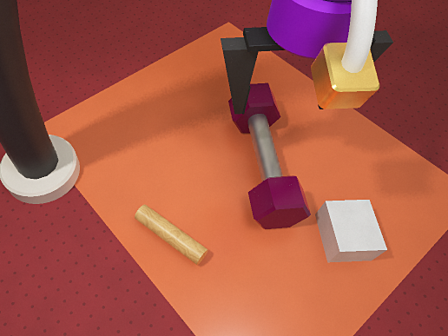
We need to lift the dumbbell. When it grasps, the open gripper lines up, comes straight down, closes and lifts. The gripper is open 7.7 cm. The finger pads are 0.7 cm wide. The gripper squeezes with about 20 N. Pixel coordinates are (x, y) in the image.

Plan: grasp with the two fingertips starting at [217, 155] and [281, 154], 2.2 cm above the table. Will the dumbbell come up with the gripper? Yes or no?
Yes
